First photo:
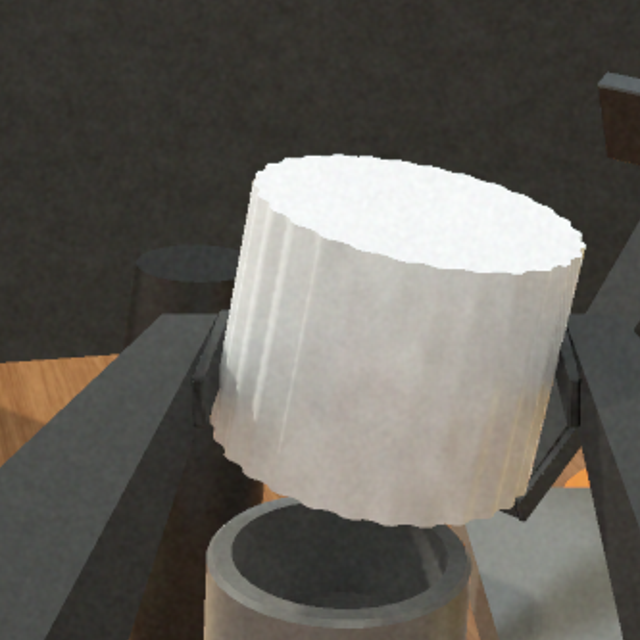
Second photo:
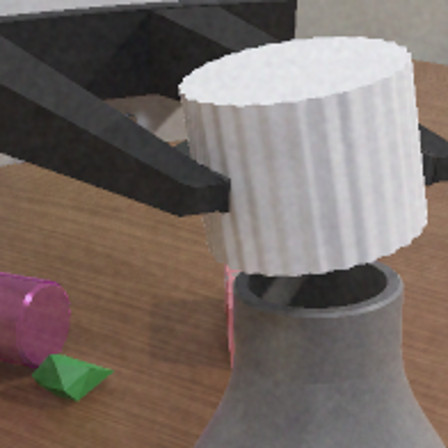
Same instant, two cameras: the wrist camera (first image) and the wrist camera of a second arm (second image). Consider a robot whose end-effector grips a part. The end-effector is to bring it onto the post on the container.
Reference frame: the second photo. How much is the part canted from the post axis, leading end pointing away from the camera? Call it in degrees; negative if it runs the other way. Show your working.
Leading end at (317, 228)
20 mm back along its center line: (300, 114)
If it were straight, that would be at (317, 111)
The difference has a component of 1.5 px closer to the camera
At about 1.59 px/mm, that's 1.5 / 1.59 = 0.9 mm
Its back end leans asin(0.9 / 20) = 3° that way, so its leading end points farther from the camera
Final answer: 3
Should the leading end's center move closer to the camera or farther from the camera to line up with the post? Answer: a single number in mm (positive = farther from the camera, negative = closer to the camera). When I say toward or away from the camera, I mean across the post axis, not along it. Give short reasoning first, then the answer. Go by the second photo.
The second photo: leading end at (317, 228), post at (317, 280)
The first photo: leading end at (371, 441), post at (340, 551)
Let g be the gap along the axis, d the offset away from the second photo's camera, and s the offset to the right in the second photo
s ≈ 0.0 mm
In the second photo it looks 8.7 mm out along the axis: 0.93 g + 0.38 d = 8.7
In the first photo it looks 12.0 mm out along the axis: 0.88 g - 0.4 d + 0.27 s = 12.0
Solving: g = 11.4 mm, d = -5.0 mm
Final answer: 5.0
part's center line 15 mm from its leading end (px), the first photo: (397, 318)
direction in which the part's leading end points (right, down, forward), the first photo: [-0.20, 0.95, 0.23]
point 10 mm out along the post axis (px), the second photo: (317, 226)
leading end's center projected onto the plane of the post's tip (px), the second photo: (317, 291)
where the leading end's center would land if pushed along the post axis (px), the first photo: (365, 534)
